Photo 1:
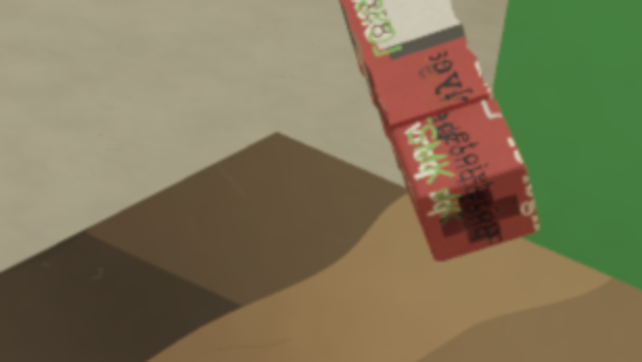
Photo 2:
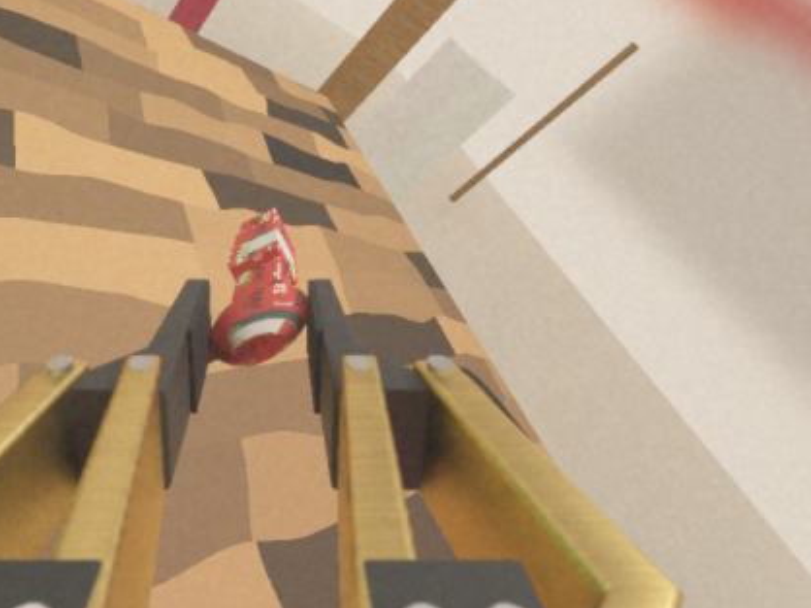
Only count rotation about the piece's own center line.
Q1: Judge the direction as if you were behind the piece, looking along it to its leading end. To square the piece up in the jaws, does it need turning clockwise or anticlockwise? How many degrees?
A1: clockwise, 26°

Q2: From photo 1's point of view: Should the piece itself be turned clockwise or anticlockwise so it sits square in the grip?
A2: anticlockwise
